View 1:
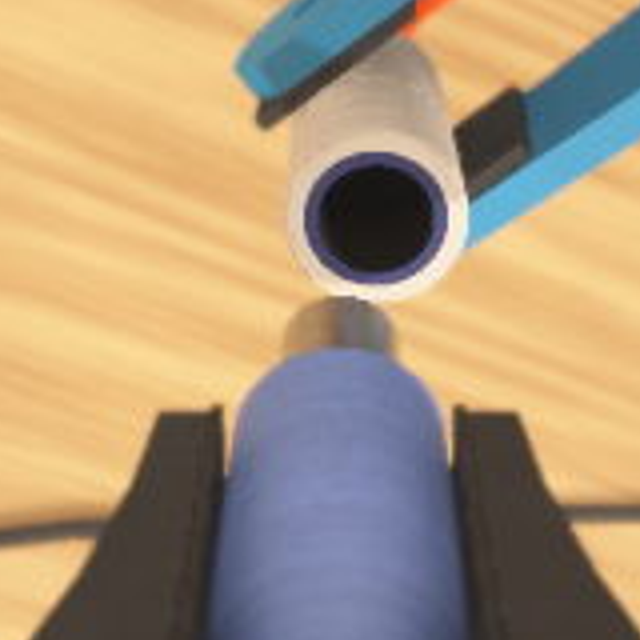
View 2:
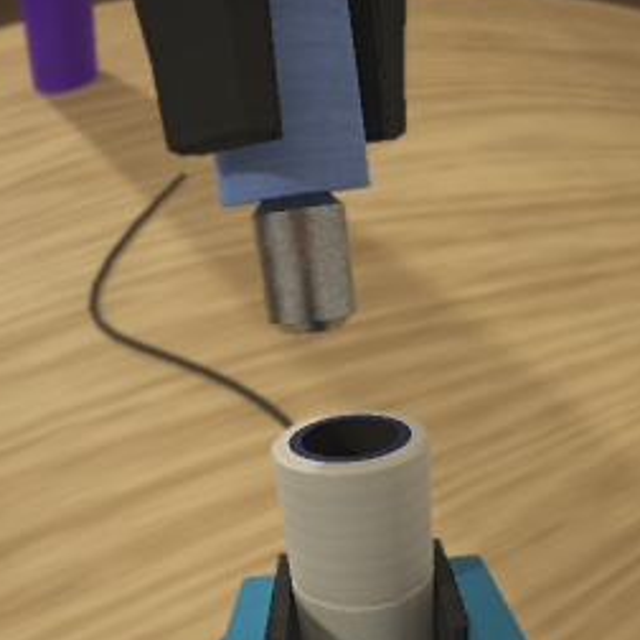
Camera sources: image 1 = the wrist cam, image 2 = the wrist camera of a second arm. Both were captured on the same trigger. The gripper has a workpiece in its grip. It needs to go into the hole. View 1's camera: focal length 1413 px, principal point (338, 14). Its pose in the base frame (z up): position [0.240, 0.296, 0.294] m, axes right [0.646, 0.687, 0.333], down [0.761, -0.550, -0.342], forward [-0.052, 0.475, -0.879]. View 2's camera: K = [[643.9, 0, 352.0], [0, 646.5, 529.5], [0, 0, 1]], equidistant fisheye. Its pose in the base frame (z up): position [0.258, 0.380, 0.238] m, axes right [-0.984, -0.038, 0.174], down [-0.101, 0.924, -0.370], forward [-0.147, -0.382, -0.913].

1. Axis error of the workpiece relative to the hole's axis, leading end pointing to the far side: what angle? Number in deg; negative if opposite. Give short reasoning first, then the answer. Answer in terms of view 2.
Leading end at (313, 327)
30 mm back along its center line: (275, 47)
If it were straight, that would be at (284, 44)
The difference has a component of 2.1 px to the far side
At about 2.13 px/mm, that's 2.1 / 2.13 = 1.0 mm
Its rear end leans asin(1.0 / 30) = 2° that way, so its leading end points to the near side
Final answer: -2
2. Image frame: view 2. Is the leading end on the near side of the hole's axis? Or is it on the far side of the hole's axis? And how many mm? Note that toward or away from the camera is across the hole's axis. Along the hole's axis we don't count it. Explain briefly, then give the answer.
View 2: leading end at (313, 327), hole at (349, 436)
View 1: leading end at (340, 340), hole at (376, 219)
Let g be the gap along the axis, d the offset away from view 2's camera, and s the offset to the right in view 2
s ≈ -2.6 mm
In view 2 it looks 11.8 mm out along the axis: 0.93 g + 0.37 d + 0.01 s = 11.8
In view 1 it looks -3.5 mm across the axis (right is positive): -0.8 d - 0.6 s = -3.5
Solving: g = 10.2 mm, d = 6.3 mm
Final answer: 6.3 mm to the far side
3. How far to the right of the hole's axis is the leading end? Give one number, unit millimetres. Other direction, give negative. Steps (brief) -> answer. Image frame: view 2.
Leading end at (313, 327), hole at (349, 436)
Gap along the axis ≈ 10.2 mm
Pushed straight in, it lands at (323, 418)
Its miss has a component of 24.6 px left
Scale that way ≈ 9.46 px/mm
Offset = 24.6 / 9.46 = 2.6 mm
Final answer: -2.6
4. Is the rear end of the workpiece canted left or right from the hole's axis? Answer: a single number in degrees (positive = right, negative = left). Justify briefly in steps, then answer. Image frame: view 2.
Leading end at (313, 327)
30 mm back along its center line: (275, 47)
If it were straight, that would be at (284, 44)
The difference has a component of 9.0 px left
At about 10.23 px/mm, that's 9.0 / 10.23 = 0.9 mm
Its rear end leans asin(0.9 / 30) = 2° that way, so its leading end points right
Final answer: -2
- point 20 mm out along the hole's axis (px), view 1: (383, 328)
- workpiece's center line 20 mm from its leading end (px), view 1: (339, 494)
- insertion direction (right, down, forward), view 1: [0.00, -0.25, 0.97]
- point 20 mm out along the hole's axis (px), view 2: (331, 237)
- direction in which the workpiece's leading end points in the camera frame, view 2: [0.12, 0.87, 0.47]
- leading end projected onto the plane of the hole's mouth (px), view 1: (340, 284)
